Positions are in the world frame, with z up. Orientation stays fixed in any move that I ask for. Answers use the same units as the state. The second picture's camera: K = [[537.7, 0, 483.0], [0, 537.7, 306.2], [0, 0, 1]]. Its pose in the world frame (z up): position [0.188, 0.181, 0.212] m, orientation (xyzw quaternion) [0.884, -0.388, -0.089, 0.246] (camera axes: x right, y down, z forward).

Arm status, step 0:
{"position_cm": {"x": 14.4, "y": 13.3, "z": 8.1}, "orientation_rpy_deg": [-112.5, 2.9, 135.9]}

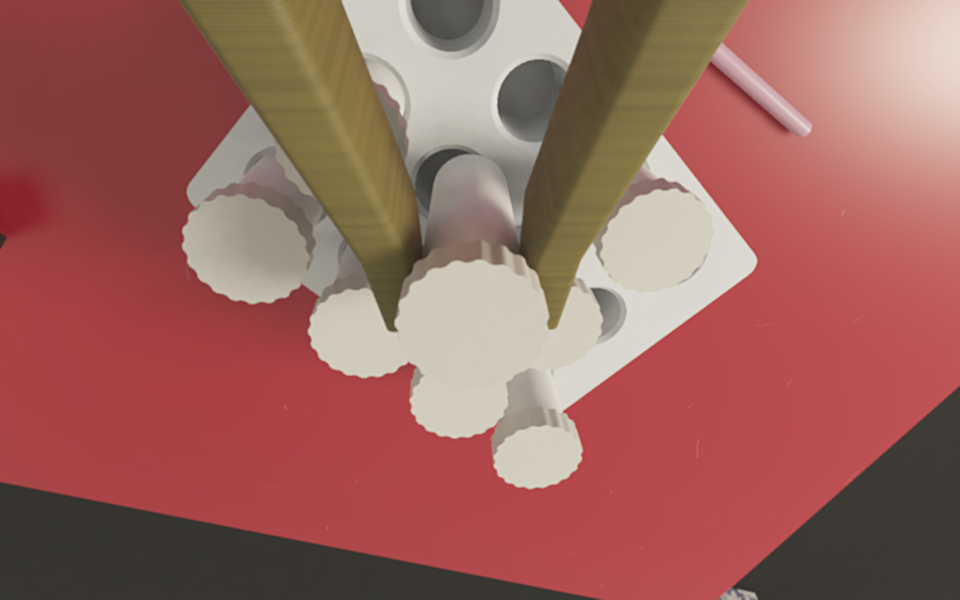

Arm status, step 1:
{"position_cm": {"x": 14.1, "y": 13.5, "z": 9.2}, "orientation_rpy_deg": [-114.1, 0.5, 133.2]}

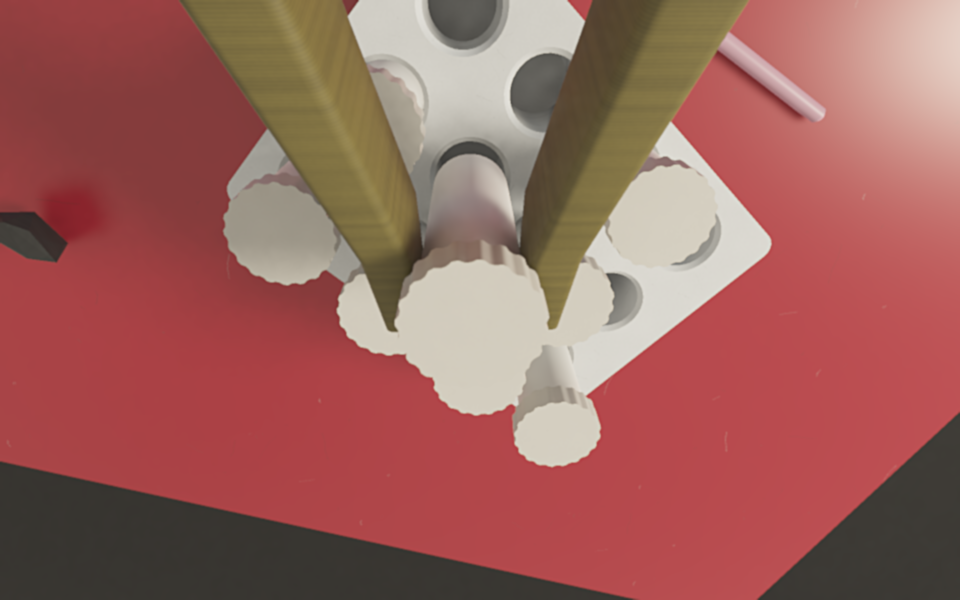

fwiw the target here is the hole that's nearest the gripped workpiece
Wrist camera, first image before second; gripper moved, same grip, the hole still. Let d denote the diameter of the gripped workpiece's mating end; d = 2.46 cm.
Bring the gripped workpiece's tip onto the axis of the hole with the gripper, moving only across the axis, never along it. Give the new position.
{"x": 14.1, "y": 13.5, "z": 9.2}

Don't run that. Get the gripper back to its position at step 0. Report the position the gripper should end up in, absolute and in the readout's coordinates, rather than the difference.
{"x": 14.4, "y": 13.3, "z": 8.1}

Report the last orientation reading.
[-114.1, 0.5, 133.2]
